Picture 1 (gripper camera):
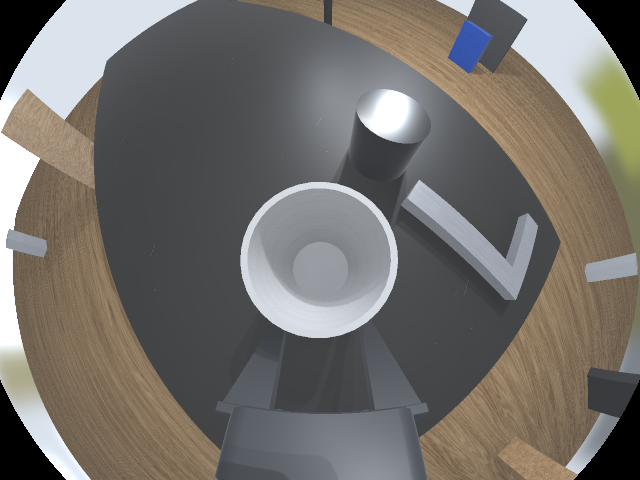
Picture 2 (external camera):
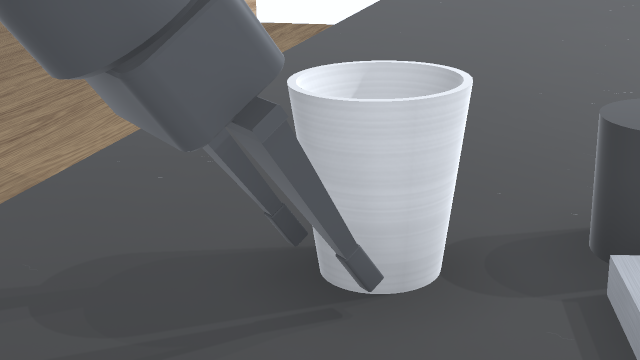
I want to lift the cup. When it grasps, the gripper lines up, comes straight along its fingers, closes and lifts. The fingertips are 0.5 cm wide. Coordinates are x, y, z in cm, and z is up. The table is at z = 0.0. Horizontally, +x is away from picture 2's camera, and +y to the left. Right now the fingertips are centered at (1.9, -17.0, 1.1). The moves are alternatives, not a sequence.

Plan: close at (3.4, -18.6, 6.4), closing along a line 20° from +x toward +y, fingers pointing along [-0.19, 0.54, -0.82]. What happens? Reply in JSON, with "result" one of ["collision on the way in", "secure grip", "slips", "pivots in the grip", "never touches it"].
{"result": "collision on the way in"}

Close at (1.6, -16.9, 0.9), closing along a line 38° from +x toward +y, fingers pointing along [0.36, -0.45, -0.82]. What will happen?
A finger catches its edge, and pushes it aside.
